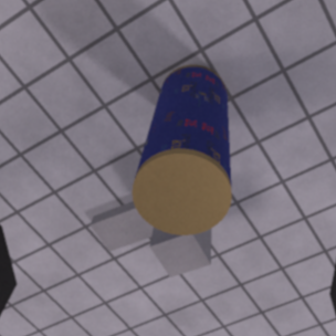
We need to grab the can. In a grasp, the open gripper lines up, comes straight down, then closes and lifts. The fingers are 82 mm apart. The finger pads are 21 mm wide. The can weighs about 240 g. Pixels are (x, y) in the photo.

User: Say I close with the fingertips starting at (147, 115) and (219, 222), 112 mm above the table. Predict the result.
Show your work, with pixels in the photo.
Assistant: Way in: clear.
The fingers overlap it by 22 mm from their tips.
Width at the pads: 52 mm
Once gripped, the pads press on it head-on.
Weight: about 240 g
Center of mass: (189, 136), 2 mm horizontally from the middle of where it's gripped
The pads can hold that.
Answer: It's held firmly, and lifts cleanly.
